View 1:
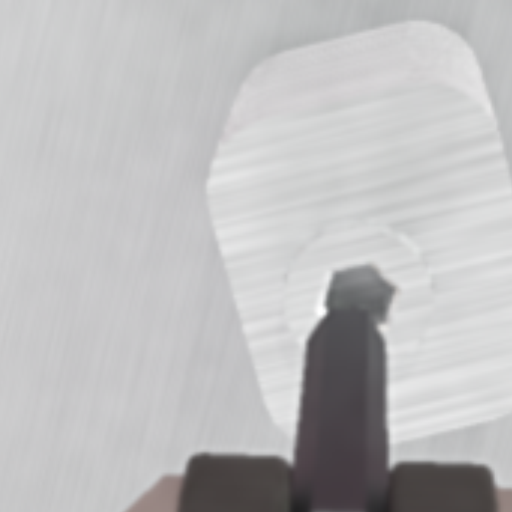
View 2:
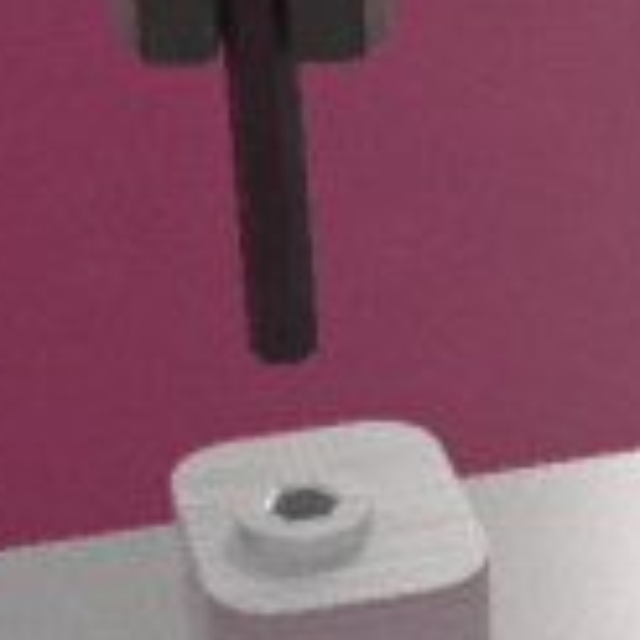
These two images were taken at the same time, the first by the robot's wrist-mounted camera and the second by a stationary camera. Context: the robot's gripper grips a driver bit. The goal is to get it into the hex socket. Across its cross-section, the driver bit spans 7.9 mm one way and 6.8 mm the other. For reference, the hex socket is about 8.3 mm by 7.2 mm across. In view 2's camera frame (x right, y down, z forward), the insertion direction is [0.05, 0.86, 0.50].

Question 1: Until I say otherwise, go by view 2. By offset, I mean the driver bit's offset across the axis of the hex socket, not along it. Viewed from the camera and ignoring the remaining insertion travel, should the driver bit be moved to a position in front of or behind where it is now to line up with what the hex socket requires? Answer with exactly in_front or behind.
in_front

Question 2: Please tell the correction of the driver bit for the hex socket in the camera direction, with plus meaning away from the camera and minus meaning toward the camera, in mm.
-2 mm

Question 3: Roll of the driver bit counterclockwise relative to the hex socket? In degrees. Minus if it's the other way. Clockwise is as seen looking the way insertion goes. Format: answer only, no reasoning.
-17

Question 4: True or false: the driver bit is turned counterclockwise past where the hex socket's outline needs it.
False

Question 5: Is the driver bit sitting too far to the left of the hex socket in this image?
Yes

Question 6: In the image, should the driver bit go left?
No
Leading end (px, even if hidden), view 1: [346, 339]
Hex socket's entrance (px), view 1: [358, 300]
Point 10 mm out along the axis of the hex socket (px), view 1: [358, 330]
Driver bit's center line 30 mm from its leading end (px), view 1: [340, 464]
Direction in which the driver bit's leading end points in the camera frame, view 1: [-0.01, -0.22, 0.98]
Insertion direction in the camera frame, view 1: [-0.01, -0.22, 0.98]
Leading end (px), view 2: [284, 352]
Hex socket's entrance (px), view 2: [302, 501]
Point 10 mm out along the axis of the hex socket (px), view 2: [297, 424]
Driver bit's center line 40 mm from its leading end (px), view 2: [257, 12]
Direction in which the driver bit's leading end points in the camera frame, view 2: [0.05, 0.86, 0.50]
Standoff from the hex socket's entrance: 18 mm
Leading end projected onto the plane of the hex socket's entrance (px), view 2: [294, 492]
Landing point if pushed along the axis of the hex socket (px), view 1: [349, 282]

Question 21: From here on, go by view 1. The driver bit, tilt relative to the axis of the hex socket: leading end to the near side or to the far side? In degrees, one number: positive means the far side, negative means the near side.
0
